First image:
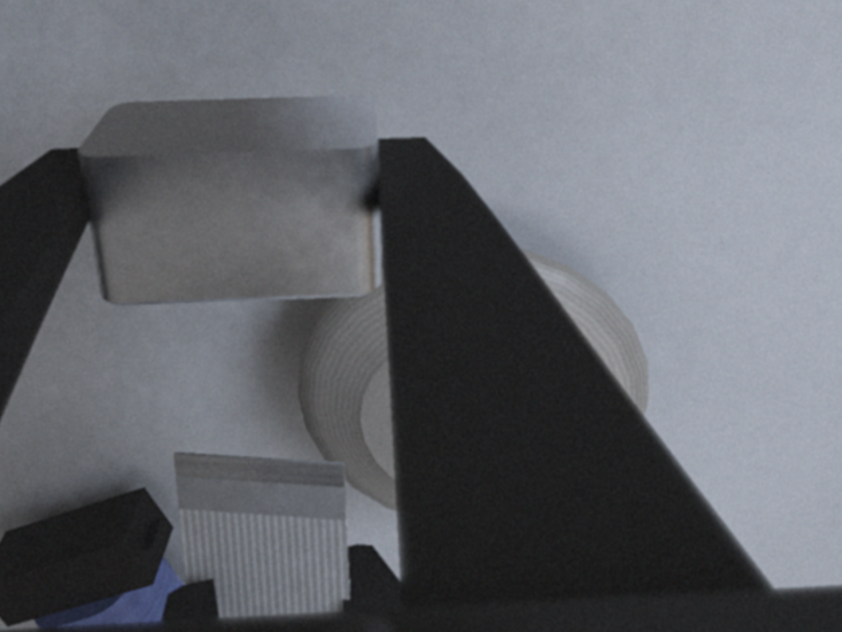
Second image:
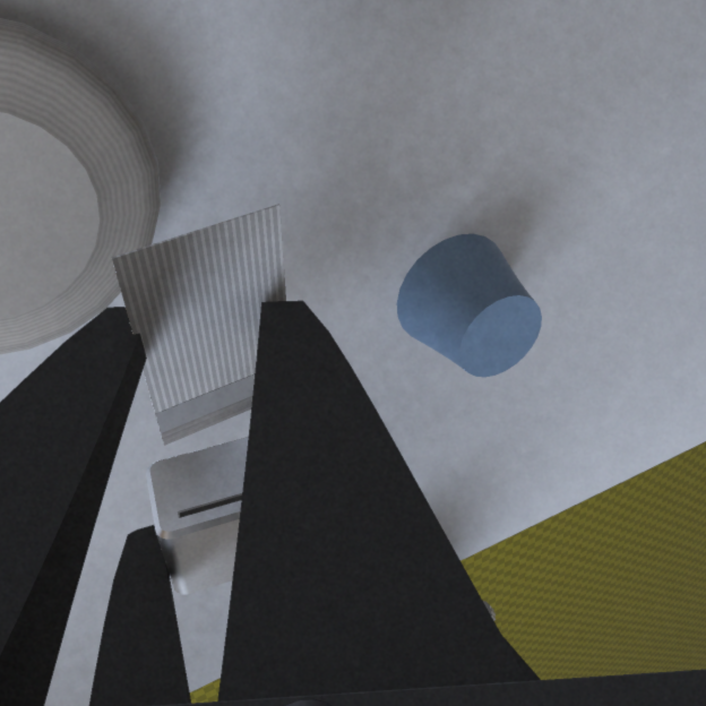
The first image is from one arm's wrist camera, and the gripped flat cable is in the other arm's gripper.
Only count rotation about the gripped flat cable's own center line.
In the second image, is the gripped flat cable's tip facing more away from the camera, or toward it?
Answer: Away
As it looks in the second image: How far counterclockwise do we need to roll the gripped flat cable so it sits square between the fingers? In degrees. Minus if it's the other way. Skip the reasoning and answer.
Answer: -26
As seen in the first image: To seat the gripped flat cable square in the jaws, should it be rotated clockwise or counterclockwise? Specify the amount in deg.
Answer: Counterclockwise, 26 degrees
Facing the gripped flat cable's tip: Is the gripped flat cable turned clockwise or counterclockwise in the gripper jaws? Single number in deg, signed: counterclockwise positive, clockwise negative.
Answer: -26
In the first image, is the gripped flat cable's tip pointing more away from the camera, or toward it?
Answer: Toward
